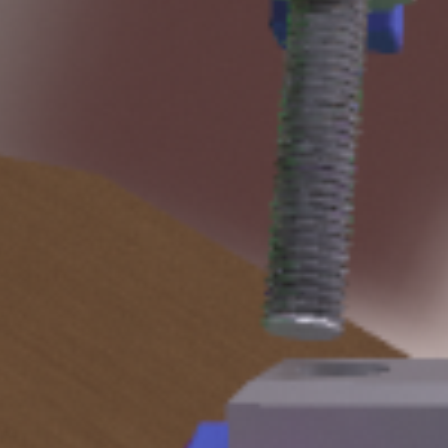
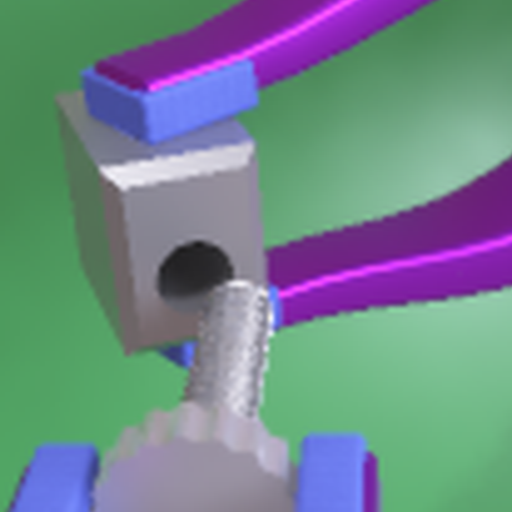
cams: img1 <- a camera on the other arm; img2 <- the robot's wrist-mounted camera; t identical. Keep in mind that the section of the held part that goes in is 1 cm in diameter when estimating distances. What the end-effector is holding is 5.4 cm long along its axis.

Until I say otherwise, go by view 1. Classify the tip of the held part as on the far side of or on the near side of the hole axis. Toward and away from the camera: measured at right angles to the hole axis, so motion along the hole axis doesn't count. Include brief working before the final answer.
View 1: tip at [302, 331], hole at [342, 369]
View 2: tip at [238, 311], hole at [195, 278]
Let g be the gap along the axis, d the offset away from view 1's camera, and s the offset to the right in view 1
s ≈ -4.6 mm
In view 1 it looks 4.7 mm out along the axis: 0.99 g + 0.16 d = 4.7
In view 2 it looks 2.7 mm across the axis (right is positive): -0.98 d + 0.19 s = 2.7
Solving: g = 5.3 mm, d = -3.6 mm
So: Near side

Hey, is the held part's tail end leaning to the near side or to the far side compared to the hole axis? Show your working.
If it were straight, the held part would be seen about 82° from end-on
It's seen about 103° from end-on
Its tail end leans 103 - 82 = 21° to the far side, so its tip points to the near side
So: Far side

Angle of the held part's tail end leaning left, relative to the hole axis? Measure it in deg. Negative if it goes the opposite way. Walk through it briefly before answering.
Tip at [302, 331]
30 mm back along its center line: [321, 94]
If it were straight, that would be at [291, 70]
The difference has a component of 29.3 px right
At about 8.55 px/mm, that's 29.3 / 8.55 = 3.4 mm
Its tail end leans asin(3.4 / 30) = 7° that way, so its tip points left
So: -7

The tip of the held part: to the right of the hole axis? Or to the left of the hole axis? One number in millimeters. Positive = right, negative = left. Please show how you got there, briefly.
Tip at [302, 331], hole at [342, 369]
Gap along the axis ≈ 5.3 mm
Pushed straight in, it lands at [304, 375]
Its miss has a component of 38.5 px left
Scale that way ≈ 8.31 px/mm
Offset = 38.5 / 8.31 = 4.6 mm
So: -4.6
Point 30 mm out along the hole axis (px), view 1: [333, 119]
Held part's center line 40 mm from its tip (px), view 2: [209, 462]
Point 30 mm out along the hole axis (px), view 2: [258, 377]
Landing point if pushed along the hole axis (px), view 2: [228, 295]
